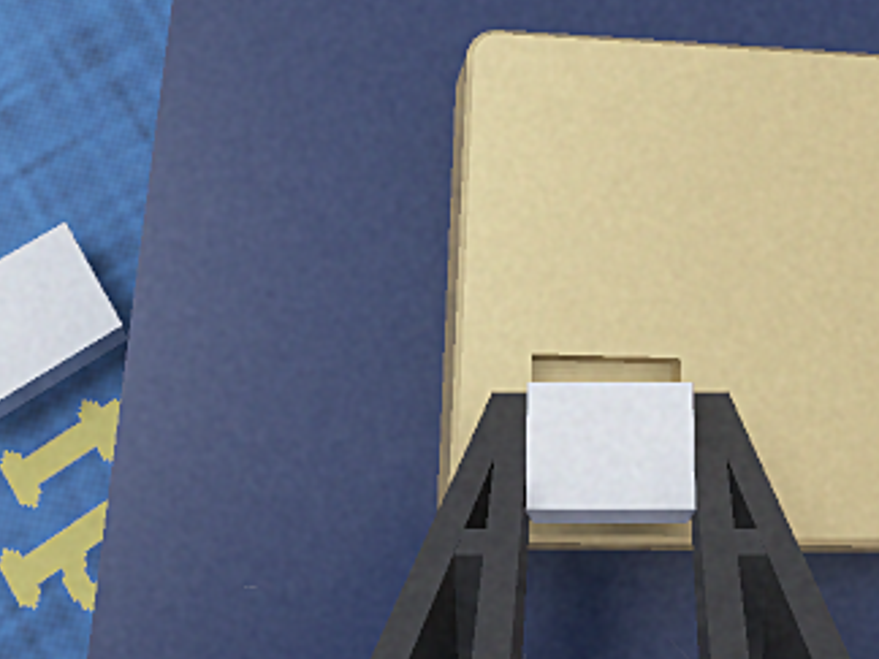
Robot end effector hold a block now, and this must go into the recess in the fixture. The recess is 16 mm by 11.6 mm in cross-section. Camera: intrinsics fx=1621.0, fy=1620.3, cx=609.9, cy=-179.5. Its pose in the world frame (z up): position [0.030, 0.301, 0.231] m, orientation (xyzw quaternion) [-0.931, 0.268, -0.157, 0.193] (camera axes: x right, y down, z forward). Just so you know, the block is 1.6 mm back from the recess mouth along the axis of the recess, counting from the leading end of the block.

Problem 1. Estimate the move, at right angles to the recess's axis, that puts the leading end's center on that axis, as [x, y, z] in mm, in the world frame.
[2.9, 4.3, 0.0]
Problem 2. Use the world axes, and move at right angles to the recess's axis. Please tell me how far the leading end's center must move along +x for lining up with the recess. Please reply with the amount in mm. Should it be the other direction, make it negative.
3
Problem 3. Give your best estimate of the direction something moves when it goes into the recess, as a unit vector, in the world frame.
[0.00, 0.00, -1.00]
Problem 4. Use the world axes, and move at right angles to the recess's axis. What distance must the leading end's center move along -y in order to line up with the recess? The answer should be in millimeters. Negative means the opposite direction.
-4
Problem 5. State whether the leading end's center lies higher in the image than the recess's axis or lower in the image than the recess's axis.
lower
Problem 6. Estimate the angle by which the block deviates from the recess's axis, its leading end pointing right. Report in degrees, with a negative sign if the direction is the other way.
10.9
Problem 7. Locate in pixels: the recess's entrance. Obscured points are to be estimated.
(606, 413)
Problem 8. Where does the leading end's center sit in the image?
(610, 465)
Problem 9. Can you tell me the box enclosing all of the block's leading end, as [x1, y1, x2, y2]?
[534, 408, 686, 523]
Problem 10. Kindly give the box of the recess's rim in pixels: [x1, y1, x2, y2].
[529, 353, 682, 475]
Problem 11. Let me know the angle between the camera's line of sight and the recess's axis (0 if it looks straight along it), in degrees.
12.7°
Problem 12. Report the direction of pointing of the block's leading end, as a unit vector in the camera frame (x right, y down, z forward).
[0.00, 0.45, 0.89]
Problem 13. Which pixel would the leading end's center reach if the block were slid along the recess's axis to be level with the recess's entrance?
(607, 466)
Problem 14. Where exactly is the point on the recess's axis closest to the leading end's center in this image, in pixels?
(609, 412)
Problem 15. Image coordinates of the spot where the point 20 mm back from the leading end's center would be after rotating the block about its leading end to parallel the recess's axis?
(651, 444)
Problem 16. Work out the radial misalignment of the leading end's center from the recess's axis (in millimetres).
5 mm
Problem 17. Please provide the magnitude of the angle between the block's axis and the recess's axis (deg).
10.9°
